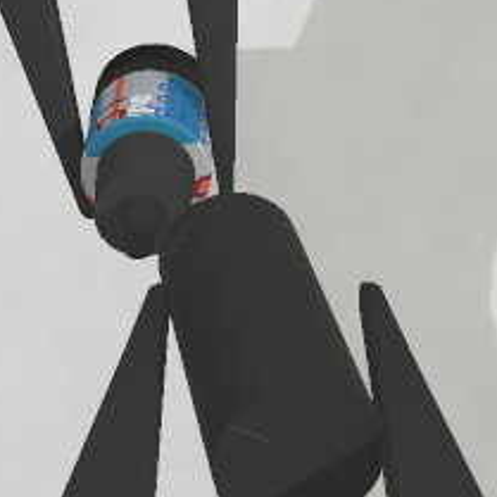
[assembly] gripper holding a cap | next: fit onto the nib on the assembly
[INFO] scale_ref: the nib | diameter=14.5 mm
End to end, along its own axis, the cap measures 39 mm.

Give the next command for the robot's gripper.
Swing the cap's back end 10 degrees to the left, pivoting on its leading end. Shift the cap 11.4 mm to the left and 10.9 mm away from the viewer. Then slide it straight on.
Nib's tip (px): [137, 245]
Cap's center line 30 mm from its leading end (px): [281, 405]
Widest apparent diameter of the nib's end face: 33 px
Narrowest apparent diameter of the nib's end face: 28 px
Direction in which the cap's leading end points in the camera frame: [-0.21, -0.42, 0.88]
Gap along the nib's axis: 19.1 mm
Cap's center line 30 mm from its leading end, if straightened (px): [227, 410]
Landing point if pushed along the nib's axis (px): [229, 178]
